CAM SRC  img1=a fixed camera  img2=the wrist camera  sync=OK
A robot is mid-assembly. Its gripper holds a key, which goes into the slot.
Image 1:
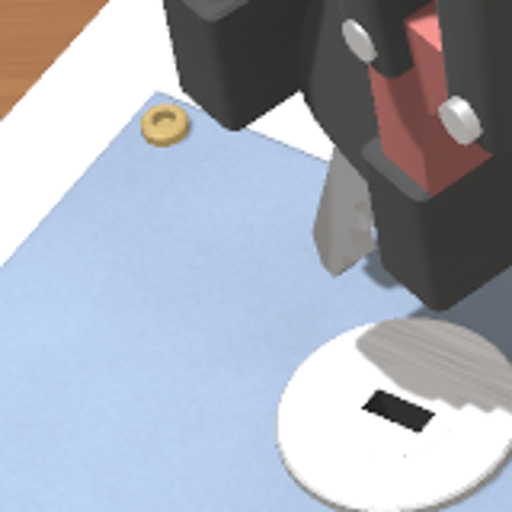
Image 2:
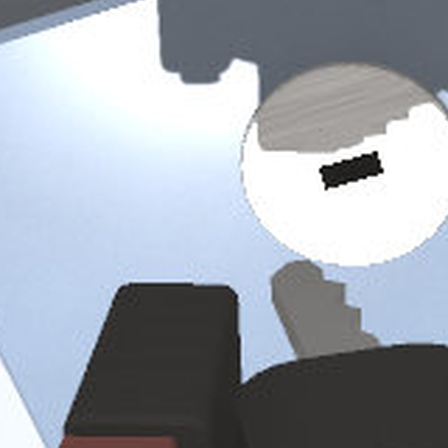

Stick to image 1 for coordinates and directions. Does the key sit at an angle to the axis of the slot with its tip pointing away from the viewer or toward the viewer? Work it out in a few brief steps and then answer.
Tip at (337, 265)
20 mm back along its center line: (364, 163)
If it were straight, that would be at (314, 139)
The difference has a component of 26.7 px toward the viewer
At about 7.01 px/mm, that's 26.7 / 7.01 = 3.8 mm
Its tail end leans asin(3.8 / 20) = 11° that way, so its tip points away from the viewer
So: Away
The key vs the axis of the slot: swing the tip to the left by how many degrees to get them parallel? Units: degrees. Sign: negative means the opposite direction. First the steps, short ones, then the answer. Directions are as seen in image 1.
Tip at (337, 265)
20 mm back along its center line: (364, 163)
If it were straight, that would be at (314, 139)
The difference has a component of 45.3 px to the right
At about 9.6 px/mm, that's 45.3 / 9.6 = 4.7 mm
Its tail end leans asin(4.7 / 20) = 14° that way, so its tip points to the left
So: -14
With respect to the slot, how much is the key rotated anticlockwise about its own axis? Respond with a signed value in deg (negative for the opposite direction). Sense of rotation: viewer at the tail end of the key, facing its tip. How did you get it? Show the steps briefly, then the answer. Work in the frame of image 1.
Across its tip, its midline runs from (331, 258) to (343, 272)
Matched to the slot, that would run from (329, 260) to (345, 270)
So it's rolled about 18° clockwise
So: -18
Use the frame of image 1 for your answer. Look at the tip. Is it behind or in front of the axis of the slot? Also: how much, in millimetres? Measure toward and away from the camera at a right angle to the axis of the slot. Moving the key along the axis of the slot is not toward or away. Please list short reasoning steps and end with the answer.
Image 1: tip at (337, 265), slot at (398, 411)
Image 2: tip at (298, 272), slot at (351, 170)
Let g be the gap along the axis, d the offset away from image 1's camera, and s the offset to the right in image 1
s ≈ -3.7 mm
In image 1 it looks 16.4 mm out along the axis: 0.65 g + 0.76 d = 16.4
In image 2 it looks 11.0 mm out along the axis: 0.45 g - 0.4 d - 0.8 s = 11.0
Solving: g = 21.0 mm, d = 3.6 mm
So: Behind, 3.6 mm
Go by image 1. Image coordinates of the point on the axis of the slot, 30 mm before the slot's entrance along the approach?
(366, 227)
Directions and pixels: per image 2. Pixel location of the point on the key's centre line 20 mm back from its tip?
(345, 364)
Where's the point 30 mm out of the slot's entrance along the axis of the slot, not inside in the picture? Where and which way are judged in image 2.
(341, 308)
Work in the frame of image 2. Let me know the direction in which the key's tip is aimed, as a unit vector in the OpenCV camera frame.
[-0.28, -0.23, 0.93]
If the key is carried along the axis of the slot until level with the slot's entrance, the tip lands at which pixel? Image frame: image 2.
(310, 180)
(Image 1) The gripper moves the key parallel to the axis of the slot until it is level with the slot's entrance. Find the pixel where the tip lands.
(360, 393)
